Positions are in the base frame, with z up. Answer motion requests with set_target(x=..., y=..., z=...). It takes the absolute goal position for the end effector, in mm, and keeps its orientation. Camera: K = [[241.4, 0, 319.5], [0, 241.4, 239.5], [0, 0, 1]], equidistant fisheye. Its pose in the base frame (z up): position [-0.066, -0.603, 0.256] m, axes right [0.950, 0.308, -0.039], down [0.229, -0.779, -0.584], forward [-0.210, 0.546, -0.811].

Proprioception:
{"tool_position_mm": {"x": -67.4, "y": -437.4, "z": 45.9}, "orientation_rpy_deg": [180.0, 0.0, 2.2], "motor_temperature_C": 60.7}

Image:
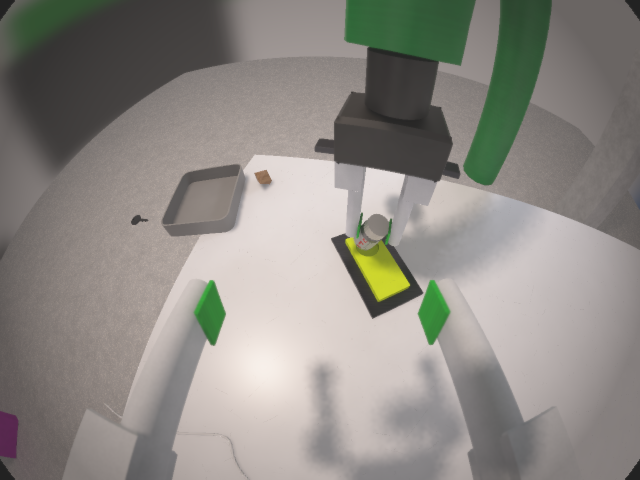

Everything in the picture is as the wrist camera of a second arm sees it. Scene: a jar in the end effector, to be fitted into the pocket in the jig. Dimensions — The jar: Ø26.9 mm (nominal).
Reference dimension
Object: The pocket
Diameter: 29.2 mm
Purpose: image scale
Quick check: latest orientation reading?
[180.0, 0.0, 2.2]

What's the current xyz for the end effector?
{"x": -67.4, "y": -437.4, "z": 45.9}
